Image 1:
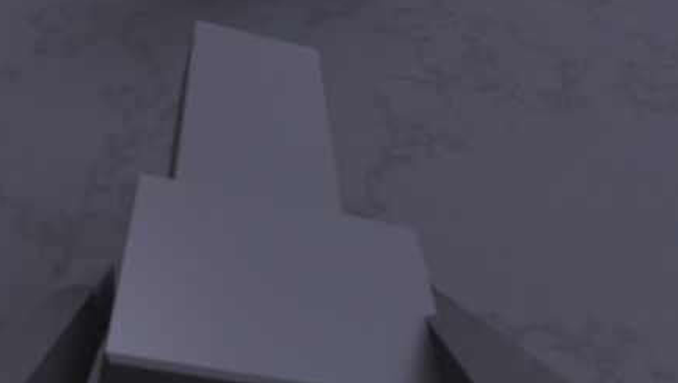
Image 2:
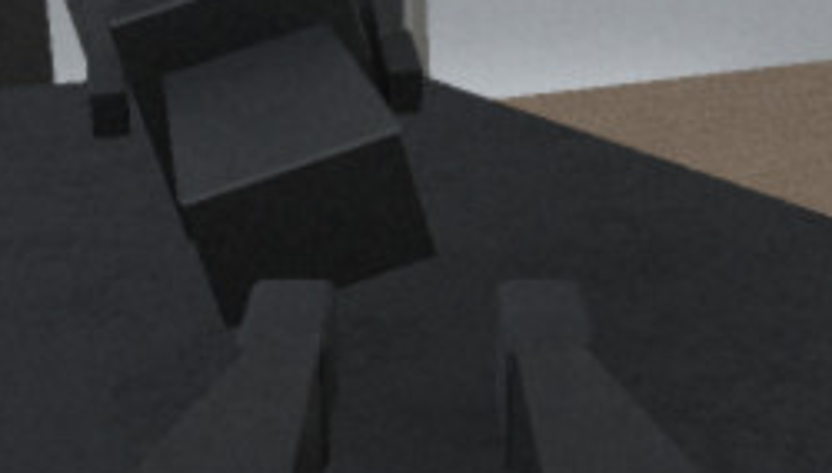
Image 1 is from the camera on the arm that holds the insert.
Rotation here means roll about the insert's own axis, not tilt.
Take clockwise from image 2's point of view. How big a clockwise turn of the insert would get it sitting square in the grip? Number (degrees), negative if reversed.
14.8

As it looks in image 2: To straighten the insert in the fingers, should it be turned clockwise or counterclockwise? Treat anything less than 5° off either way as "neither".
Clockwise

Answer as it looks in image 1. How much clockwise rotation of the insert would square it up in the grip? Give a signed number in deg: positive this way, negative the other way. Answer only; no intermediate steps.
-14.8

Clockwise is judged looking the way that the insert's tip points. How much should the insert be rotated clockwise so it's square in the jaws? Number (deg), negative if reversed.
-14.8
